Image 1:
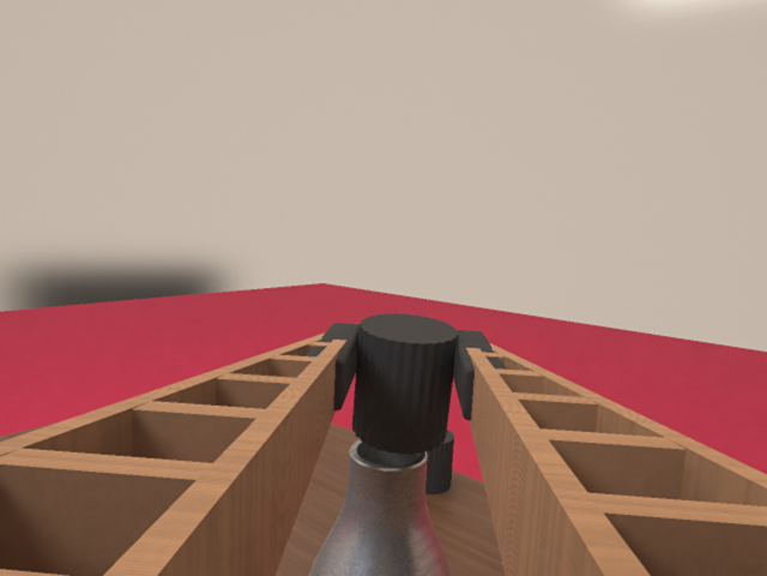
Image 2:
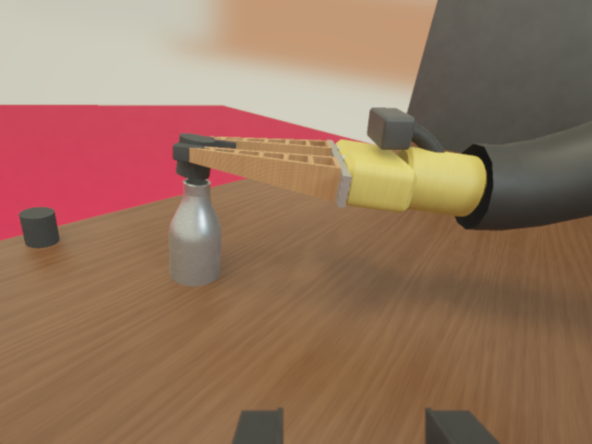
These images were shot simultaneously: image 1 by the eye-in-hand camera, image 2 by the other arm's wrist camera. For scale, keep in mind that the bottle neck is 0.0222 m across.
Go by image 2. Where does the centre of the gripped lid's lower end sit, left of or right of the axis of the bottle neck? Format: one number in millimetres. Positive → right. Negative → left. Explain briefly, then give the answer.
Bottom at (192, 174), bottle neck at (197, 181)
Gap along the axis ≈ 4.9 mm
Pushed straight on, it lands at (192, 179)
Its miss has a component of 4.4 px left
Scale that way ≈ 1.24 px/mm
Offset = 4.4 / 1.24 = 3.5 mm
So: -3.5

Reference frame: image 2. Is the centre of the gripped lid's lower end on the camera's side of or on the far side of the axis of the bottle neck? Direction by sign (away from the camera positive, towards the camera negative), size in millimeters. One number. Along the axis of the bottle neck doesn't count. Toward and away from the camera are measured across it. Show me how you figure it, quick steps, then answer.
Image 2: bottom at (192, 174), bottle neck at (197, 181)
Image 1: bottom at (398, 428), bottle neck at (388, 450)
Let g be the gap along the axis, d the offset away from image 2's camera, and s the offset to the right in image 2
s ≈ -3.6 mm
In image 2 it looks 5.8 mm out along the axis: 0.94 g + 0.33 d = 5.8
In image 1 it looks 2.8 mm across the axis (right is positive): 0.98 d + 0.22 s = 2.8
Solving: g = 4.9 mm, d = 3.7 mm
So: 3.7

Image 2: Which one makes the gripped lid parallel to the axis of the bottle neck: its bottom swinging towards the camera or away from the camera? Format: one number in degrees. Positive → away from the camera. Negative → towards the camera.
1

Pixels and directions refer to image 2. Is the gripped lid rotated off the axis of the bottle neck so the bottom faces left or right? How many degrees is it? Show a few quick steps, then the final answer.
Bottom at (192, 174)
30 mm back along its center line: (197, 138)
If it were straight, that would be at (193, 138)
The difference has a component of 3.8 px right
At about 1.3 px/mm, that's 3.8 / 1.3 = 2.9 mm
Its top leans asin(2.9 / 30) = 6° that way, so its bottom points left
So: Left, 6°
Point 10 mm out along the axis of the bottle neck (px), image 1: (390, 416)
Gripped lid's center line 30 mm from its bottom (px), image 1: (408, 330)
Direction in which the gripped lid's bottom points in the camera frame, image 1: [-0.08, 0.97, 0.22]
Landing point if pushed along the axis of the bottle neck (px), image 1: (398, 444)
